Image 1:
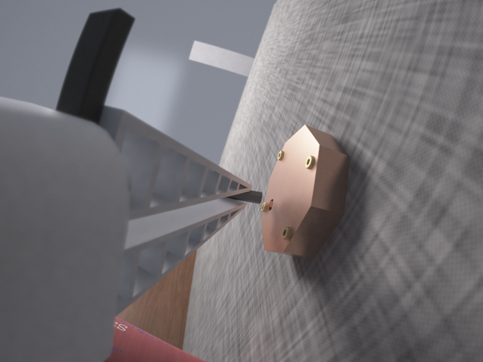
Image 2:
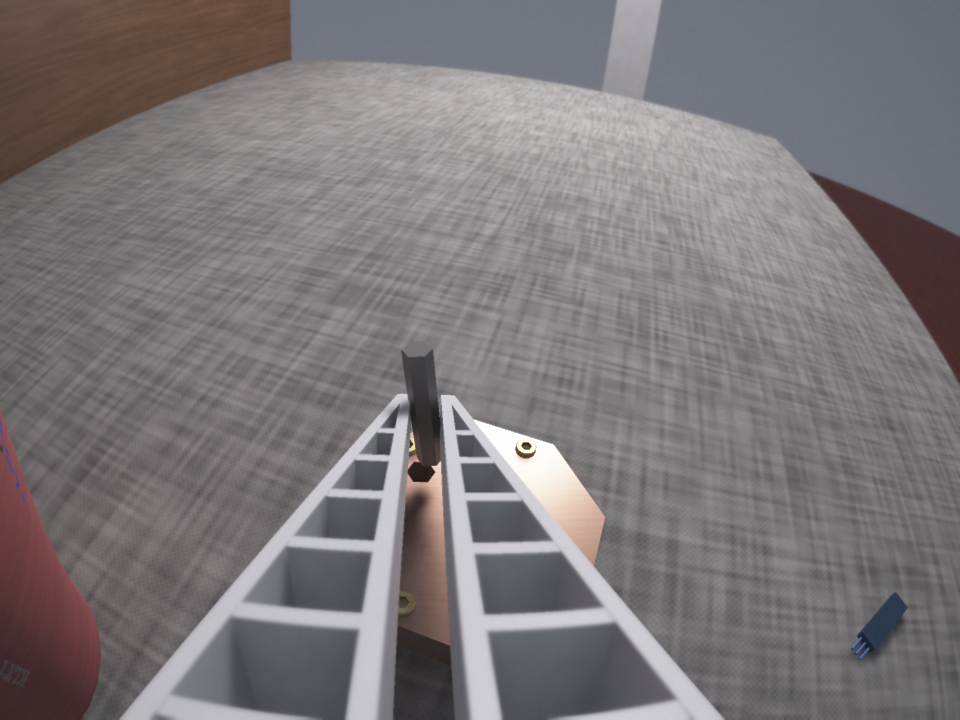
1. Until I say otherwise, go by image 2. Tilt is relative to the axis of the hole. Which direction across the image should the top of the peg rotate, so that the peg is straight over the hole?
Right
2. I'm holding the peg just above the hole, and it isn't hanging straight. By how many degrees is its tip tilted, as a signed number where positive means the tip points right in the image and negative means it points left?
6°
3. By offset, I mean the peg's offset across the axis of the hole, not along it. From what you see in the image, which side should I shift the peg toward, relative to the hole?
The left
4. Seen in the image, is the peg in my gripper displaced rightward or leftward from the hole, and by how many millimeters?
Rightward, 2.7 mm
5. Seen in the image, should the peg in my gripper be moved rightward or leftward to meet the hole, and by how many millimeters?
Leftward, 2.7 mm
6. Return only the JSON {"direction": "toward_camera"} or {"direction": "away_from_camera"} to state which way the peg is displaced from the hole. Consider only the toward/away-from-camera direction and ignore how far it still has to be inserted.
{"direction": "toward_camera"}
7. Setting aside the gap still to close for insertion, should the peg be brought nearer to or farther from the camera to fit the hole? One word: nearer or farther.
farther
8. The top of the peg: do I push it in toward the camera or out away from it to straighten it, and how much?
In toward the camera, 6 degrees
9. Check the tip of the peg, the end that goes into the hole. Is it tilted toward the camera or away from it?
Toward the camera
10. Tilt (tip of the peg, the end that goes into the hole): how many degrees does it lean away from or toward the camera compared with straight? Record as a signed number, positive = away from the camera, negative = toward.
-6°
